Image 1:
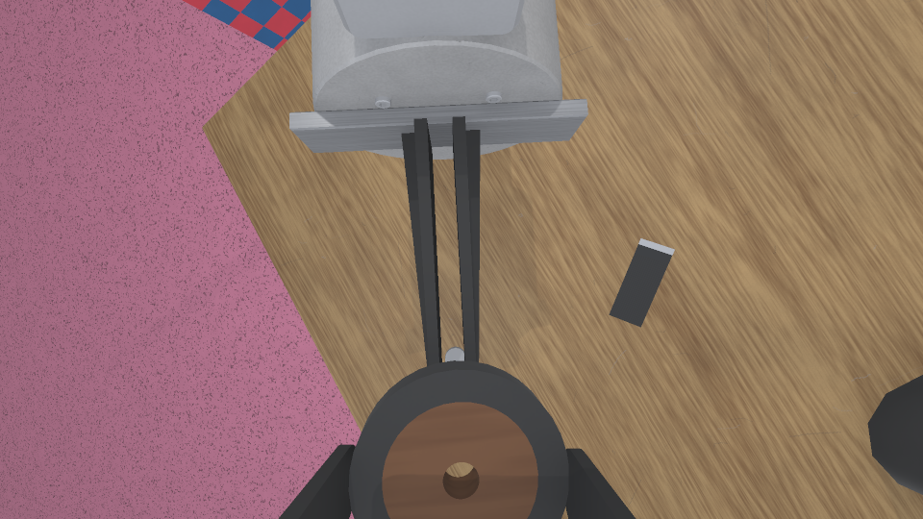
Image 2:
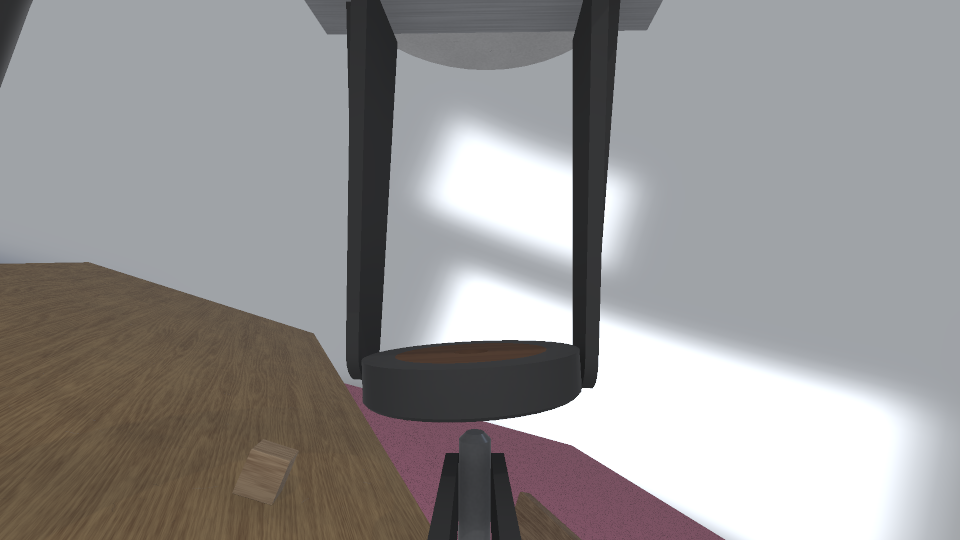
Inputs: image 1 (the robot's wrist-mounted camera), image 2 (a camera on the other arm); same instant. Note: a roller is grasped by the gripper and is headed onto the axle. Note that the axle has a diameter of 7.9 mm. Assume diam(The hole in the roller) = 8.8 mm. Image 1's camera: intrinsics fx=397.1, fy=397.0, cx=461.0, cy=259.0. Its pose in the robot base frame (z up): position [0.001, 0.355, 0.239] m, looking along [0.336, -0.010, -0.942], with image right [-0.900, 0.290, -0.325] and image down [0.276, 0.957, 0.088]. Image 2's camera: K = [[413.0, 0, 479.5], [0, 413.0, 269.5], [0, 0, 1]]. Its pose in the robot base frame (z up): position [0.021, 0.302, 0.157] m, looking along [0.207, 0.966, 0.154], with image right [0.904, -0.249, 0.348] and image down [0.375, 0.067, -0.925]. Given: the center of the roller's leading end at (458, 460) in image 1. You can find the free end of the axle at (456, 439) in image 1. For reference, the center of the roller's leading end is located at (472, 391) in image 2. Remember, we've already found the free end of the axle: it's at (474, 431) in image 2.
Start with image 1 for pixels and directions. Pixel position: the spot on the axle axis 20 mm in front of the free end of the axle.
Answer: (456, 476)
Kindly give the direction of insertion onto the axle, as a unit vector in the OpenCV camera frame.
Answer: [-0.02, 0.02, 1.00]
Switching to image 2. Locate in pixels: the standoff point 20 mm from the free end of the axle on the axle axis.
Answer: (475, 349)
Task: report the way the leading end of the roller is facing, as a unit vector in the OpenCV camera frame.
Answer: [0.05, 1.00, -0.07]
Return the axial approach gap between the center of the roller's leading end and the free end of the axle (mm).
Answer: 9.4 mm
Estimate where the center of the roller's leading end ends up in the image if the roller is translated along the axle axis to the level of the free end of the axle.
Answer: (472, 430)
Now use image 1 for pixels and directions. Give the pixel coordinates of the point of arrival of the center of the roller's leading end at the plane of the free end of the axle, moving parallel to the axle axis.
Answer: (458, 444)
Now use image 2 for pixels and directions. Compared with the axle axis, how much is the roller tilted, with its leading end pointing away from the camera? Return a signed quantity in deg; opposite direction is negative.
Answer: 0
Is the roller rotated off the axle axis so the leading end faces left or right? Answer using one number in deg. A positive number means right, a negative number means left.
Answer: 3
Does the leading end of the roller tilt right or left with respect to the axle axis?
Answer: Right
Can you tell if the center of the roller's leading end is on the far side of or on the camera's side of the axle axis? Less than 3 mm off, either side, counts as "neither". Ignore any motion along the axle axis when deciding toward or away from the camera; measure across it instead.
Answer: neither
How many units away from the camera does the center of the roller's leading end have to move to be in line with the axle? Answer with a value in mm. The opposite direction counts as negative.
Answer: -1.4
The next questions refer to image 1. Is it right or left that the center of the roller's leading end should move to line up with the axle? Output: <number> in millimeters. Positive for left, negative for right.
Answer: 0.6
